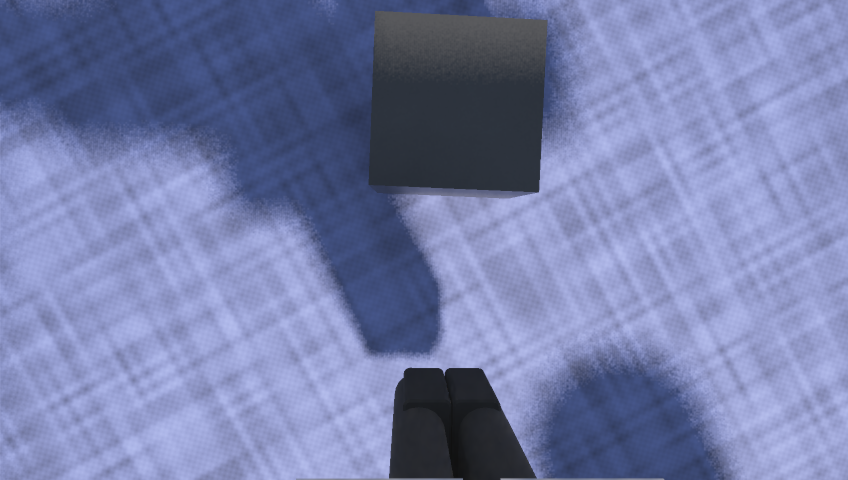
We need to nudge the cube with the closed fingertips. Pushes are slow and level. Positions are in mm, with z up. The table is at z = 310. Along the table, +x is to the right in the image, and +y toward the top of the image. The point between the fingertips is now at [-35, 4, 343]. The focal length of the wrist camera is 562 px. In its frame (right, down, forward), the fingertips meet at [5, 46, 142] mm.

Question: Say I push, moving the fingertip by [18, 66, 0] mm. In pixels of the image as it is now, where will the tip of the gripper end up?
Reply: [516, 156]

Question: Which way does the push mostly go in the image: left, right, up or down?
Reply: up

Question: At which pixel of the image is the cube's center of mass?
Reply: [451, 118]

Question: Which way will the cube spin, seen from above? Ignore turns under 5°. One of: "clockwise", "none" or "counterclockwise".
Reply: counterclockwise

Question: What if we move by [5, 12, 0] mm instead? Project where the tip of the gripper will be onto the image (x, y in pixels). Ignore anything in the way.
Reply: [464, 374]
